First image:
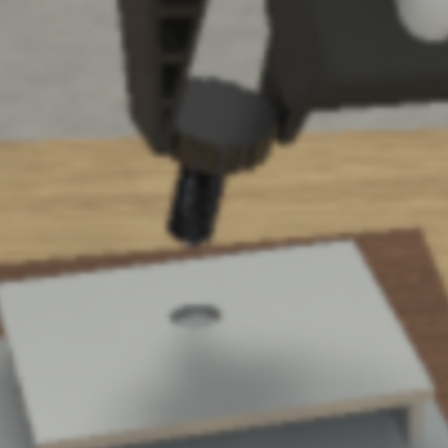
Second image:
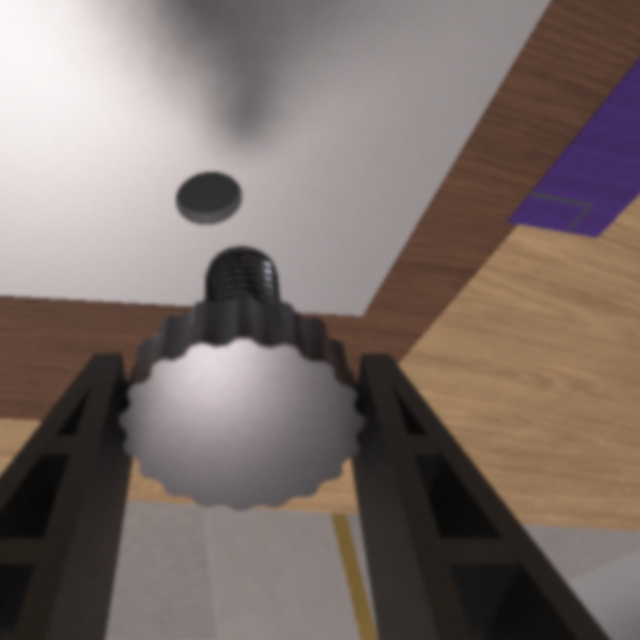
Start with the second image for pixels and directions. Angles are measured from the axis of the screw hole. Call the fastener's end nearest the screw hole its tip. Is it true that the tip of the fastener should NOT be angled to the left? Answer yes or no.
no
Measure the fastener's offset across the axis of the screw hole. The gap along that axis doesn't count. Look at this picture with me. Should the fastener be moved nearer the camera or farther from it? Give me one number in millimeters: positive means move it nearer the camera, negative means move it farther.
-4.7 mm
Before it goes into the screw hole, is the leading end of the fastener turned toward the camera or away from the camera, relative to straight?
away
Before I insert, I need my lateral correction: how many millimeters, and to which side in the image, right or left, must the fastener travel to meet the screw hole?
3.2 mm, left
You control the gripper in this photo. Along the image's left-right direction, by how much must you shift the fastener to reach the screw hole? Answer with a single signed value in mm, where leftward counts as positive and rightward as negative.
+3.2 mm
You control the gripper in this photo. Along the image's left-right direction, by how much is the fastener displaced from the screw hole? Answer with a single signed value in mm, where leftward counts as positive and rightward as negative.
-3.2 mm
